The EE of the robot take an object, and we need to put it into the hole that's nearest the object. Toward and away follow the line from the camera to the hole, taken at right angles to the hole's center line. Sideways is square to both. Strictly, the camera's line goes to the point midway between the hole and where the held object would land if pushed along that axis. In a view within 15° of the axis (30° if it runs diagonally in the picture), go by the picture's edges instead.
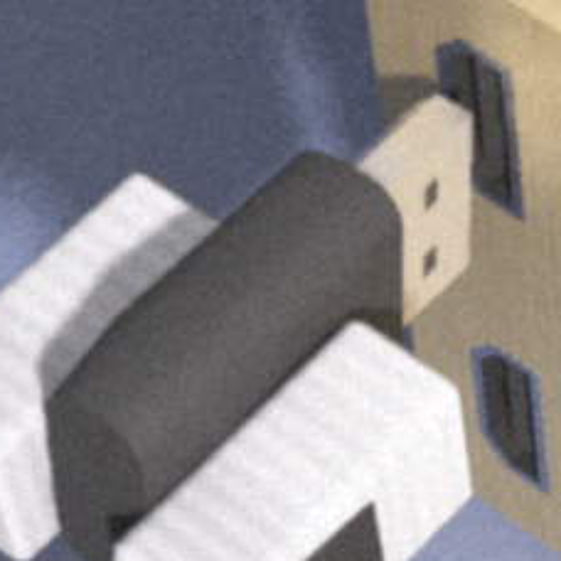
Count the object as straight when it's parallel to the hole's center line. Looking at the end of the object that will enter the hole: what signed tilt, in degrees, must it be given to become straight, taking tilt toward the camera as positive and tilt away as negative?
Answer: 9°
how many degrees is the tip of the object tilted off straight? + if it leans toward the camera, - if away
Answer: -9°
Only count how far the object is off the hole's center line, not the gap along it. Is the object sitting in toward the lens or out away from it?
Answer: out
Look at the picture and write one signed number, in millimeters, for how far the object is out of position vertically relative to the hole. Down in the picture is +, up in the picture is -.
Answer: +0.7 mm
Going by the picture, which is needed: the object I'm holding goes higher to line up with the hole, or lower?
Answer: higher
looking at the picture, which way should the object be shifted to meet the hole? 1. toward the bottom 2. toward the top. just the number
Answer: 2
